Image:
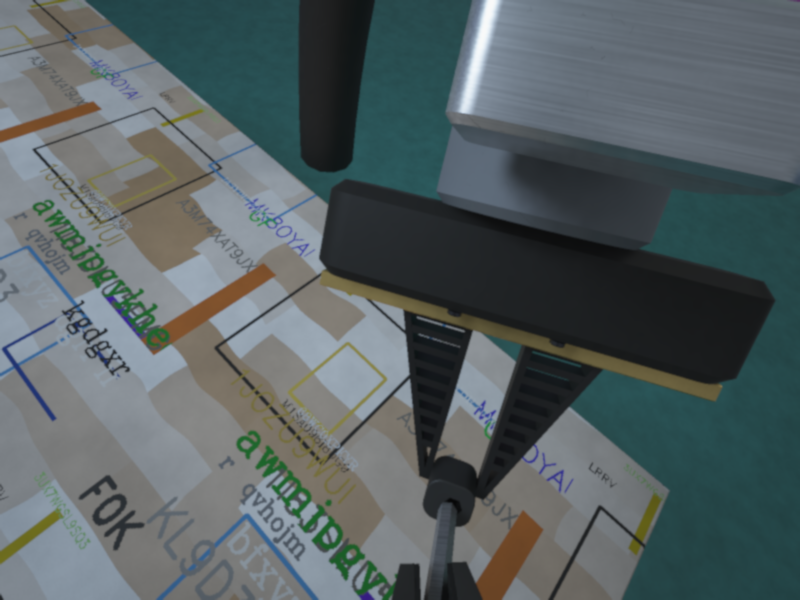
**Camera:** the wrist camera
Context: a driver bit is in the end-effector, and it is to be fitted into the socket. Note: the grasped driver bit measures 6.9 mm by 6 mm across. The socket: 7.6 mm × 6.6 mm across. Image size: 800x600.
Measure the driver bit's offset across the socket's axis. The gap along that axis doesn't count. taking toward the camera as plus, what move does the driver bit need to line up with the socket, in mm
+1 mm
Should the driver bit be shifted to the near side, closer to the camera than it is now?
Yes
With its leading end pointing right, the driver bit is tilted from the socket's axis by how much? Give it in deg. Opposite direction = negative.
-1
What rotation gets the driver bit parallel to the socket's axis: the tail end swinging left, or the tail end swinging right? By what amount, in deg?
Left, 1 degree
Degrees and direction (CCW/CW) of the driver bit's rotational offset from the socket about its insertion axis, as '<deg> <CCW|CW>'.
18 CCW
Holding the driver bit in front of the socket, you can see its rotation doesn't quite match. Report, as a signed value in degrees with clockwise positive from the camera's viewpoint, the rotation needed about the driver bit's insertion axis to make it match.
+18 degrees
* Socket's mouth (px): [452, 506]
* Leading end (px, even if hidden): [447, 509]
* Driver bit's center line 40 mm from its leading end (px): [436, 597]
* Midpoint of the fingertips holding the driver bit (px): [434, 586]
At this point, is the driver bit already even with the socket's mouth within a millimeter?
Yes
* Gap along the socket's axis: 1 mm
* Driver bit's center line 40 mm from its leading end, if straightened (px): [432, 599]
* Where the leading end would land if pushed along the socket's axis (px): [447, 508]
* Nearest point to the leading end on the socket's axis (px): [452, 508]
